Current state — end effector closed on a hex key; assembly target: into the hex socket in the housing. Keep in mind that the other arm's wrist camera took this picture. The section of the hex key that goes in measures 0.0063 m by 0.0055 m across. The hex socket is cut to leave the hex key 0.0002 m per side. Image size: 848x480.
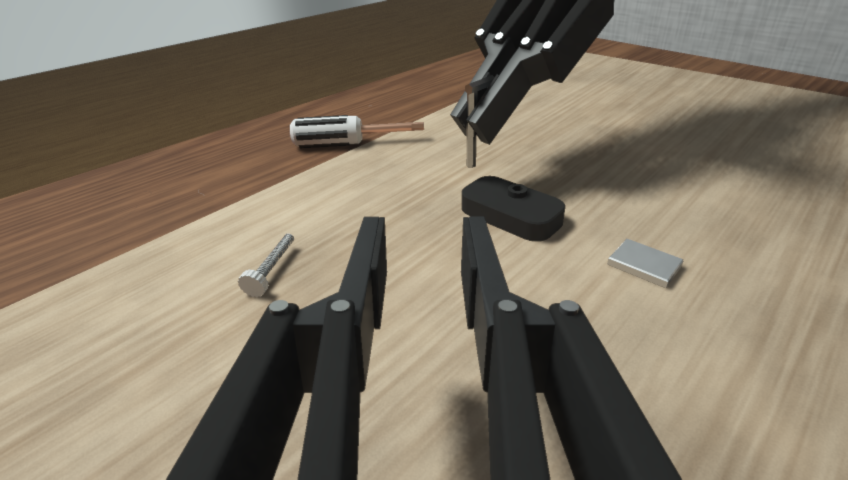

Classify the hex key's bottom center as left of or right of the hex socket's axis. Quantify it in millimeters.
left, 28.9 mm
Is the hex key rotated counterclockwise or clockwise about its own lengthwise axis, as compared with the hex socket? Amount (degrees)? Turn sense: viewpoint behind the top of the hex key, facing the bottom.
Can't tell exactly from this view: probably between 30.0° clockwise and 14.0° counterclockwise. A closer look or another angle would help.
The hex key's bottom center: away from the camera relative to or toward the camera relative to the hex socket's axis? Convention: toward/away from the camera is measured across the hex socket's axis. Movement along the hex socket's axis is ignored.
away
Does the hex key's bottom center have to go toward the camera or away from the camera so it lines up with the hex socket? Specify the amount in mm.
toward, 17.9 mm
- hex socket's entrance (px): [517, 188]
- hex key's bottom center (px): [471, 166]
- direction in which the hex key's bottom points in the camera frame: [0.04, 0.81, 0.58]
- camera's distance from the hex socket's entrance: 30.2 cm
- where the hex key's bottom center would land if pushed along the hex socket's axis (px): [471, 172]
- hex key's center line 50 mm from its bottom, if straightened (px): [472, 87]
